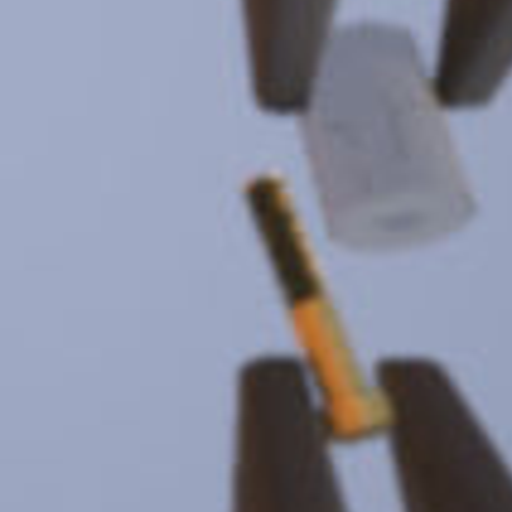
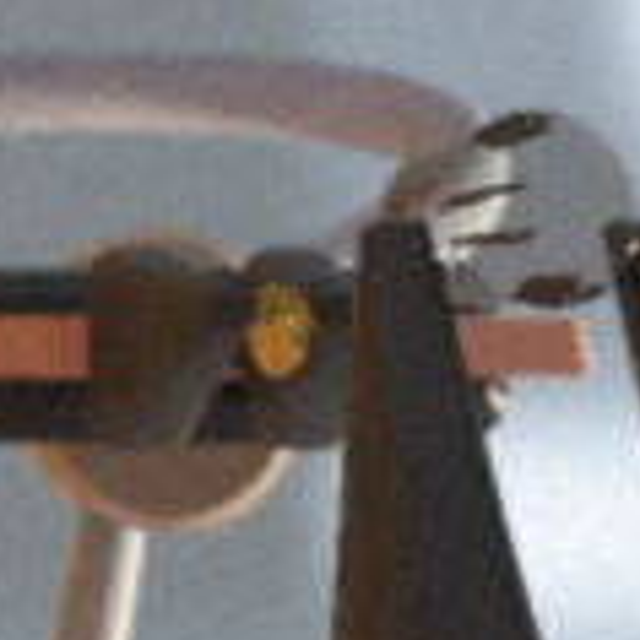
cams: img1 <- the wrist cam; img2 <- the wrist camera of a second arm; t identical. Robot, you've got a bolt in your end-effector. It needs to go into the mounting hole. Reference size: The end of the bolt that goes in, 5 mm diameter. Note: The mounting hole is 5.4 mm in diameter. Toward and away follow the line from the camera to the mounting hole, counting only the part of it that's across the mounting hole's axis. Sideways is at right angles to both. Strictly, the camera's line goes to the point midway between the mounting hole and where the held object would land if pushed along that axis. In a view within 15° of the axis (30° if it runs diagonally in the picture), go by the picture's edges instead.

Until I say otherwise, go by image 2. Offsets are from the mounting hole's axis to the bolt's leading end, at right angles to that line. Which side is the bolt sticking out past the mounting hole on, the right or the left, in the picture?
left
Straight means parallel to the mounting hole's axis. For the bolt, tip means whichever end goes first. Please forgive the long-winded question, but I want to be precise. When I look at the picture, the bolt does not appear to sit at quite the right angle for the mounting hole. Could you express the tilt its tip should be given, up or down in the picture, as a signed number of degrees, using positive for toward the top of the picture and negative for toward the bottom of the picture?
+6°
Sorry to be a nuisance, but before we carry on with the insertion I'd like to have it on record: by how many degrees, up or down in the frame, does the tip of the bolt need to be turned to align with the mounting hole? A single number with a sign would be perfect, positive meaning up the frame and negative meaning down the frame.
+6°
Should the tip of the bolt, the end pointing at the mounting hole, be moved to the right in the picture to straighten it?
Yes
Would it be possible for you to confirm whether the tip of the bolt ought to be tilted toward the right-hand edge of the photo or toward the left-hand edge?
It ought to be tilted toward the right-hand edge.
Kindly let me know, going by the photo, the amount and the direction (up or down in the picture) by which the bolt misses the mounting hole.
Down, 13 mm
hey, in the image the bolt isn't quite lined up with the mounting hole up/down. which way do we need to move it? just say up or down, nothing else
up
